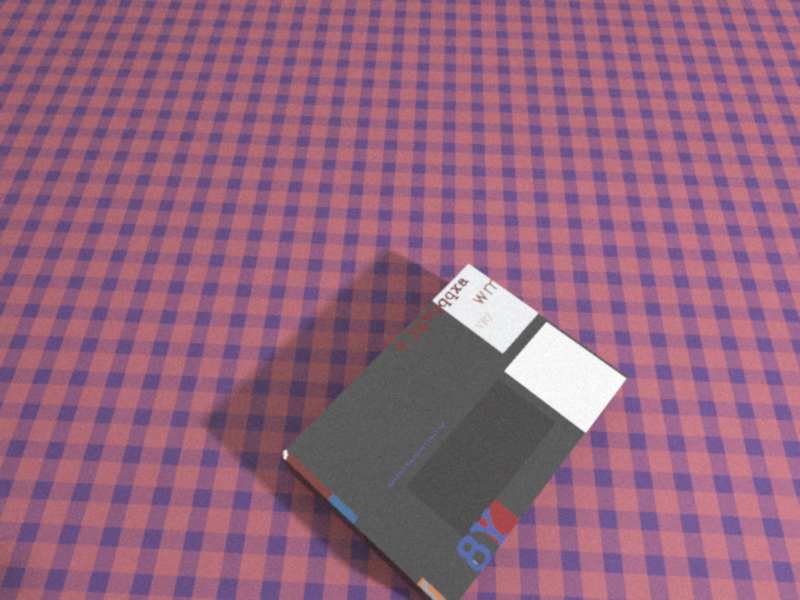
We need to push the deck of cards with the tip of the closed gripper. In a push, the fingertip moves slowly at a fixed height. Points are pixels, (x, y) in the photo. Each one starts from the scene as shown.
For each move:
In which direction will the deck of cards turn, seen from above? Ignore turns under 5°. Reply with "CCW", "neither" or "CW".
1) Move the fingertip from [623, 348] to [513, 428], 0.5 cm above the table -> CW
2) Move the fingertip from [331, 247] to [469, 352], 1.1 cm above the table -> CW
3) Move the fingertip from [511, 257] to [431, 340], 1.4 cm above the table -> CCW
